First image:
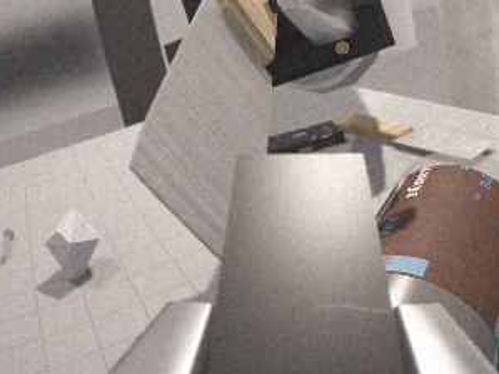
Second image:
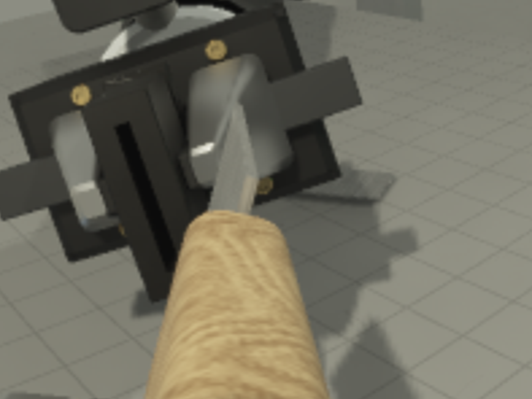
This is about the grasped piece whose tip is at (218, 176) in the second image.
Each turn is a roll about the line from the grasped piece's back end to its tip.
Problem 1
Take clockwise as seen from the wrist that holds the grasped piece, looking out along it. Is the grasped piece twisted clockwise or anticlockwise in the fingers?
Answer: Clockwise

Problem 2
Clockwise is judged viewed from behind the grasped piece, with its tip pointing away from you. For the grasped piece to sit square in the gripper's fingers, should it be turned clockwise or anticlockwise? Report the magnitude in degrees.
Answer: 12° anticlockwise

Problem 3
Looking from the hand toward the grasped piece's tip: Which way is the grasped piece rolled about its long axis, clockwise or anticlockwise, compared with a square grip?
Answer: Clockwise

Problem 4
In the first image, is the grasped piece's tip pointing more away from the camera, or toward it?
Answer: Toward
